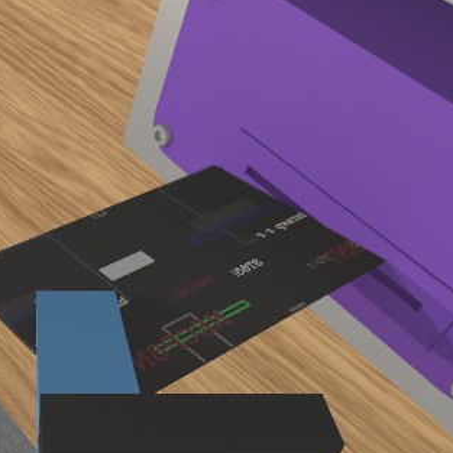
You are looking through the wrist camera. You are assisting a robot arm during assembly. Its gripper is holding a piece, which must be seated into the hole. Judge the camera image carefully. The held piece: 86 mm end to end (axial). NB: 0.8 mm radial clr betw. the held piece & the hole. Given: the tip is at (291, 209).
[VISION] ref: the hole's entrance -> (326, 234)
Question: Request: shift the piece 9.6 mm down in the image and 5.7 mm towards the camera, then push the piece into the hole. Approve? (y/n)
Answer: No. Roll the piece 11° clockwise, as seen from its tail end. Then make that move, and slide it straight in.
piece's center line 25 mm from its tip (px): (224, 240)
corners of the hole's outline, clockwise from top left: (248, 166), (421, 305), (415, 312), (245, 174)
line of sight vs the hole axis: 41°
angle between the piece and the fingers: 56°
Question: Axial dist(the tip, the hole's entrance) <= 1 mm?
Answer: yes
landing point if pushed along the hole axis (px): (292, 208)
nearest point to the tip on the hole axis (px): (325, 234)
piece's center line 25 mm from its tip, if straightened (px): (224, 240)
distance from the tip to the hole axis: 11.2 mm
